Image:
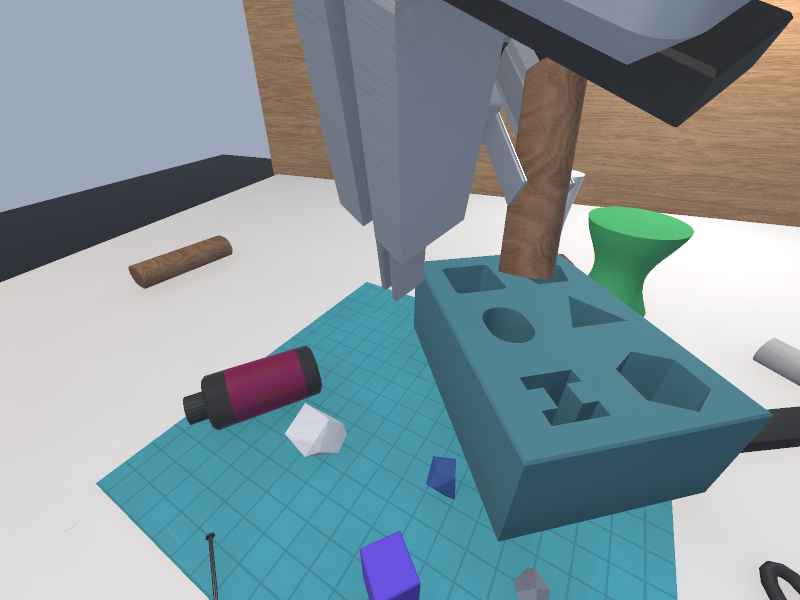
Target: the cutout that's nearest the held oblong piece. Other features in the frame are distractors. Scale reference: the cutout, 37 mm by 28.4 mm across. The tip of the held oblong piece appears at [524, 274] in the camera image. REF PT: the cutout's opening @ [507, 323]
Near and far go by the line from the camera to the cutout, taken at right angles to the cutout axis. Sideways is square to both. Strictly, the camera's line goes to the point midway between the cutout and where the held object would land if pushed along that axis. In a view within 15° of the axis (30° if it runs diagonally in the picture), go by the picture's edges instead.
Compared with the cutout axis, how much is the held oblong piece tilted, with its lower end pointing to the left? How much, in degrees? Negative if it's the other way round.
-4

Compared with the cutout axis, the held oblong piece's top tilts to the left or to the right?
left

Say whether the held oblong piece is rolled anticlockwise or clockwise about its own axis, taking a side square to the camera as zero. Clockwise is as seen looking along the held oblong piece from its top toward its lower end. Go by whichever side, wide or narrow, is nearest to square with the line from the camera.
anticlockwise

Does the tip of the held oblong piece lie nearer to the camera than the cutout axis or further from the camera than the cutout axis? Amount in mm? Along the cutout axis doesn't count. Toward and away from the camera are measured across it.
nearer, 4.6 mm

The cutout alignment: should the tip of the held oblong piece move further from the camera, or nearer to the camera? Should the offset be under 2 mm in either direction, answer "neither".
further

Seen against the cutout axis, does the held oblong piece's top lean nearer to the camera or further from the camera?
further

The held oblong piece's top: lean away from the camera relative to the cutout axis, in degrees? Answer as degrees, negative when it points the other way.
22

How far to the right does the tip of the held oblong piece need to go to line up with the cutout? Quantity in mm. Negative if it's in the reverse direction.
-3.0

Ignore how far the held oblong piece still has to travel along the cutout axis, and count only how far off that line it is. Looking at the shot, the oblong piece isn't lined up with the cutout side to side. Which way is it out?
Right
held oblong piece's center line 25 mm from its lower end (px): [531, 228]
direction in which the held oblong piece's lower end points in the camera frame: [-0.08, 0.98, 0.20]
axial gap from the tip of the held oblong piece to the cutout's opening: 38.4 mm
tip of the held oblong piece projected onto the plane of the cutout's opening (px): [512, 329]
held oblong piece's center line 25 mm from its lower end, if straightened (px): [534, 231]
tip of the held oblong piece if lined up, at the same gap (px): [519, 269]
